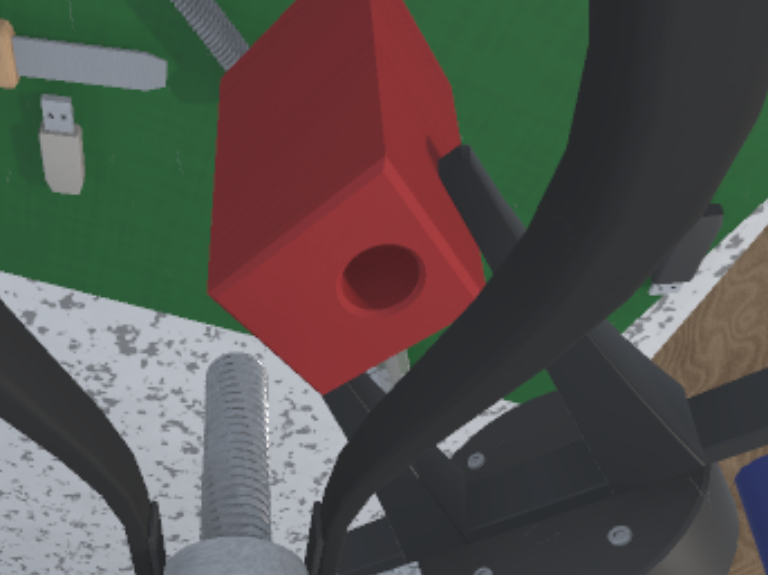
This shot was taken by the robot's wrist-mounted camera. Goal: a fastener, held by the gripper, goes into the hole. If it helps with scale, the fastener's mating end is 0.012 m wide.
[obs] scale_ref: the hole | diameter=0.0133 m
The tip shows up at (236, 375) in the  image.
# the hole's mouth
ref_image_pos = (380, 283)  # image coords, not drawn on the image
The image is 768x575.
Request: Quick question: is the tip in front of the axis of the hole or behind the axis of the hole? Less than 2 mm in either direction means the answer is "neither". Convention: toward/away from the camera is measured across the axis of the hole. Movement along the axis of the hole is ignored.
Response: behind
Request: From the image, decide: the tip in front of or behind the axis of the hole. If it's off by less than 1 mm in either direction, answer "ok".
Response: behind
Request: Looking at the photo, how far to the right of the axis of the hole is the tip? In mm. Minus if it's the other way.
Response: -26.3
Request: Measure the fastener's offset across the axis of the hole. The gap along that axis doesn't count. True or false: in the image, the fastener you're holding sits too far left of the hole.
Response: True
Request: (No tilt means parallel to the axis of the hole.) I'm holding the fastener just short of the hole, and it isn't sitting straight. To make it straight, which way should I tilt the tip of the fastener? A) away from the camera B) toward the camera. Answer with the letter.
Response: B
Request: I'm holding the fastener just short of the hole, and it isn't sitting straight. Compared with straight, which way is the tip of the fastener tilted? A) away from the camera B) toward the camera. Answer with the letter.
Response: A
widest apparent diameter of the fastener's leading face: 60 px
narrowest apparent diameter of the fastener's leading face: 47 px
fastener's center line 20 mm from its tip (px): (236, 454)
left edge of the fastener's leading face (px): (206, 378)
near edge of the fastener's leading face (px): (233, 351)
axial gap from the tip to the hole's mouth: 6.5 mm
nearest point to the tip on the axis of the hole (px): (382, 310)
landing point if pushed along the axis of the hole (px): (237, 350)
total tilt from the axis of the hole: 6°
